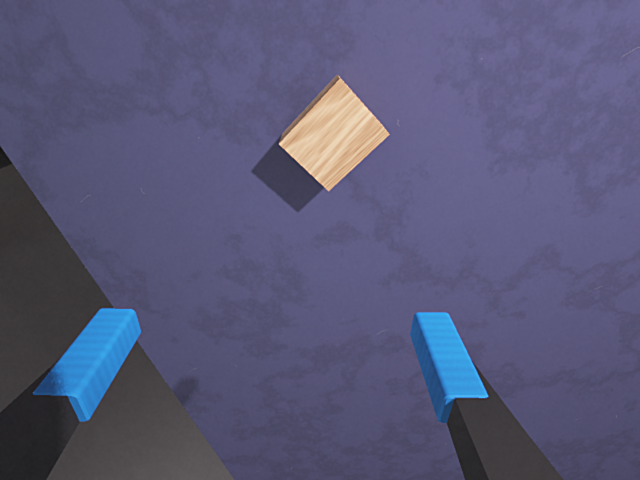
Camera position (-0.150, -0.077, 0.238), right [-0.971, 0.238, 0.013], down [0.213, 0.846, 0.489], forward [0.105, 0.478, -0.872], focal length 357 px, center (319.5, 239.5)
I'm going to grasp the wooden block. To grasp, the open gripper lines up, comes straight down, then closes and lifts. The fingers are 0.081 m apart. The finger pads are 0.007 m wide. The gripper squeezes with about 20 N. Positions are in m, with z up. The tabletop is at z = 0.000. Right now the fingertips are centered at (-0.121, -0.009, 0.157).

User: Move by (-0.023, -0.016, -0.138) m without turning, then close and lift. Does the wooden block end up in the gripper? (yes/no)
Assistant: yes
